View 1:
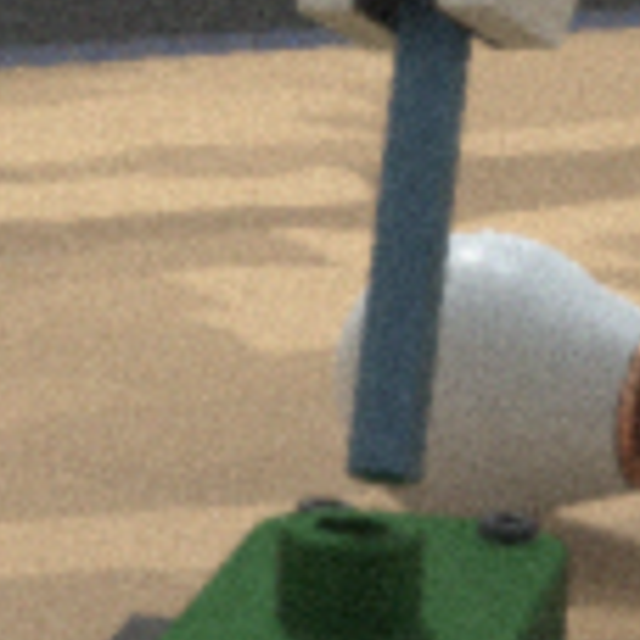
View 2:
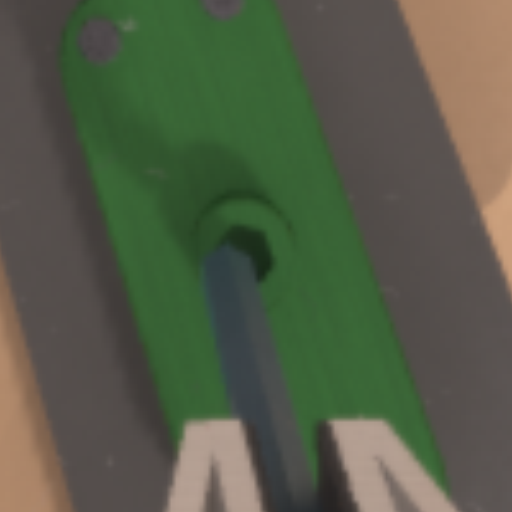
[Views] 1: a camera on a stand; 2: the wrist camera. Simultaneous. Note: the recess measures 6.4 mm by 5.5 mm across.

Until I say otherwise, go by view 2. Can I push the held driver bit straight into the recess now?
Not yet. Swing the held driver bit's rear end 7 degrees to the left and 23 degrees toward the top of the picture, pivoting on its leading end. Twist it 19 degrees anticlockwise, as seen from its rear end. Move the held driver bit 2 mm to the right and 1 mm toward the top of the picture. Then push it straight in.
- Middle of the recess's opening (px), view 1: [351, 526]
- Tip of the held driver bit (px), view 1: [383, 480]
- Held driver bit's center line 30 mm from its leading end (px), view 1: [428, 86]
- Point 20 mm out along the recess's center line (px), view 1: [364, 260]
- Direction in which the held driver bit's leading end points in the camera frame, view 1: [-0.12, 0.98, -0.17]
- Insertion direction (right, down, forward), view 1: [-0.04, 0.97, 0.23]
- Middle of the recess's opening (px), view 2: [244, 256]
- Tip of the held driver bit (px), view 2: [225, 270]
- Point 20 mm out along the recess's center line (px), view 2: [246, 282]
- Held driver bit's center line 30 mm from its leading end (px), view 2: [276, 471]
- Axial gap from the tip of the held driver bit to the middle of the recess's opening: 4 mm
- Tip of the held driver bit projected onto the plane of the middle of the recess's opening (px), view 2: [225, 265]
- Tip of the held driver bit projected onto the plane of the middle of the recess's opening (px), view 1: [380, 528]
